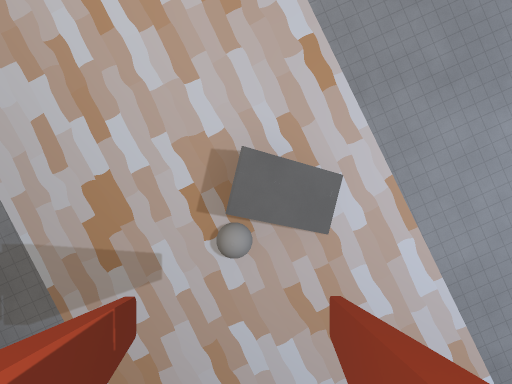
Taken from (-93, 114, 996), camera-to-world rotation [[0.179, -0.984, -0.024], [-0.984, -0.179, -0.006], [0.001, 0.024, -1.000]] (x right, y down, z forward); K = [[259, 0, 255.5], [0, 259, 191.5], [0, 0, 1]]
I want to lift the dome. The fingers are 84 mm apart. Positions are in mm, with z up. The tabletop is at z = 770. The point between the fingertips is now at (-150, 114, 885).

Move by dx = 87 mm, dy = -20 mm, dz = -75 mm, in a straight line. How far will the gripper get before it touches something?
All the way

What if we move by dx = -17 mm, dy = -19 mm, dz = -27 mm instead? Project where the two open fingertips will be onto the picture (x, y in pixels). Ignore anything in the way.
(188, 326) and (343, 326)

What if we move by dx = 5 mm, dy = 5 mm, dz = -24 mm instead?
(150, 281) and (309, 280)

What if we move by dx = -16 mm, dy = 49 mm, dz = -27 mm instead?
(66, 302) and (221, 302)

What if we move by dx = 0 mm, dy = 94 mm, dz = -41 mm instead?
(11, 253) and (153, 252)

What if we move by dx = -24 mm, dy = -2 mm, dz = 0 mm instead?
(131, 370) and (323, 369)

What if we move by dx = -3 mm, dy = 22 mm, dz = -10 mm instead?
(98, 303) and (275, 302)
